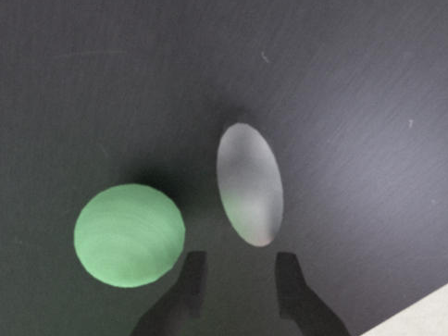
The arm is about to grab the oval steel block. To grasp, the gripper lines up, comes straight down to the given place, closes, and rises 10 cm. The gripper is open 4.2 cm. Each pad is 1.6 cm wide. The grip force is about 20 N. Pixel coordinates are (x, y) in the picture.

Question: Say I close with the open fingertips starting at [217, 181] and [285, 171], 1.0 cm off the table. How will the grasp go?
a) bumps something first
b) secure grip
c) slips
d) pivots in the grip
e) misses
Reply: b
